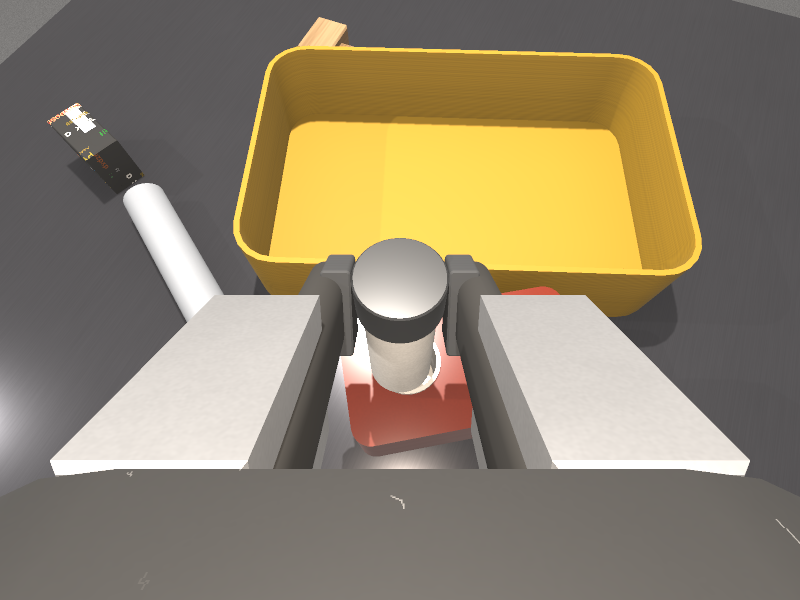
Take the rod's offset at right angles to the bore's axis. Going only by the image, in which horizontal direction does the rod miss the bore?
Leftward

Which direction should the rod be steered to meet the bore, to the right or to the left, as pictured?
It should be steered to the right.

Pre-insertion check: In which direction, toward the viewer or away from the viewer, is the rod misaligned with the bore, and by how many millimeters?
Toward the viewer, 2.2 mm

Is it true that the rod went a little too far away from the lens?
No

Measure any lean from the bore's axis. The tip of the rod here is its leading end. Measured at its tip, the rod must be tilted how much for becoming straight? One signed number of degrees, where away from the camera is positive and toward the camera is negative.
+5.9°

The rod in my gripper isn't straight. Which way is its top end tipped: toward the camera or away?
Away from the camera.

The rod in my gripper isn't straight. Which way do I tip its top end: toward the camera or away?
Toward the camera.
